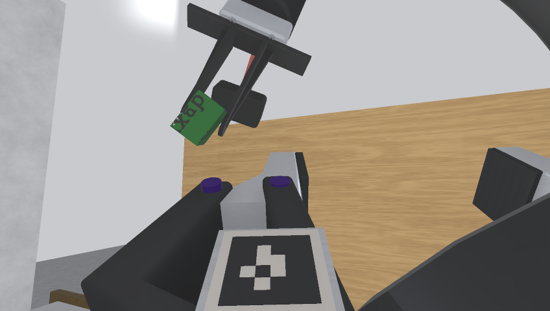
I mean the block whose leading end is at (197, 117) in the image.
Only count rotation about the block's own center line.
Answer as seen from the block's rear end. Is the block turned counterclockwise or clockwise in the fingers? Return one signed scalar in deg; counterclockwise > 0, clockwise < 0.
16

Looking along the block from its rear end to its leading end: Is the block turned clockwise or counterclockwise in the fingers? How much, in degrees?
16° counterclockwise

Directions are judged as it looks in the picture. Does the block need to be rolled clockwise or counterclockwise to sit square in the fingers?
Counterclockwise

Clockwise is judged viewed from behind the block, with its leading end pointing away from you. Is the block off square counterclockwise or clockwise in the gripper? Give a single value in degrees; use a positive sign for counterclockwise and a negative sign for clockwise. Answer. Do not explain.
16
